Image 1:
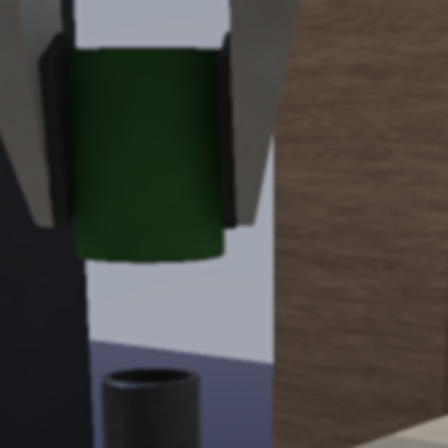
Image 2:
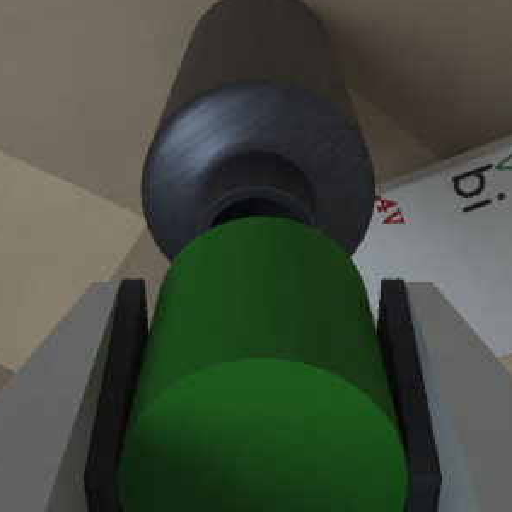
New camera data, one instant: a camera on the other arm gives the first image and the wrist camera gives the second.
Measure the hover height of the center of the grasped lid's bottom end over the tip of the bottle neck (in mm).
17.1 mm

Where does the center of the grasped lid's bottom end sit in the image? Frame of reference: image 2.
(262, 314)

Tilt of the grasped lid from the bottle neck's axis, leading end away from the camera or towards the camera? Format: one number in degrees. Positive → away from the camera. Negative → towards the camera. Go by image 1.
0

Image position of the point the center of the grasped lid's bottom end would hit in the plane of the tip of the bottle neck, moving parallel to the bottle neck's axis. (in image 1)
(154, 375)

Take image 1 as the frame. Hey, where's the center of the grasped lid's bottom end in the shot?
(151, 255)

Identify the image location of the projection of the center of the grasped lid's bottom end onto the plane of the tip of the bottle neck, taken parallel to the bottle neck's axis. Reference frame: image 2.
(262, 246)

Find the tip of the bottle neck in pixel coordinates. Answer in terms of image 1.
(150, 375)

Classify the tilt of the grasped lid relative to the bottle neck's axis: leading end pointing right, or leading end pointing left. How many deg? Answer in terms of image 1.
0°

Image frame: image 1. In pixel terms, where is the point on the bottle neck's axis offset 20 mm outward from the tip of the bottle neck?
(146, 234)

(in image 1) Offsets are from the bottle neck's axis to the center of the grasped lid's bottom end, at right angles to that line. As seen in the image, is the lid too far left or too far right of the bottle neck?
Too far right

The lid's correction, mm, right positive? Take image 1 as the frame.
-0.6 mm

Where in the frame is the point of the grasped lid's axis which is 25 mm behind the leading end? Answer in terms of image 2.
(262, 470)

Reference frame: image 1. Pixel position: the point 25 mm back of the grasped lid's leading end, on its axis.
(146, 64)

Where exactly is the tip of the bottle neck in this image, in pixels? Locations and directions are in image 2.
(257, 245)

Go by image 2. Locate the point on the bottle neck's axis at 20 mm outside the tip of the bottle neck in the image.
(256, 328)
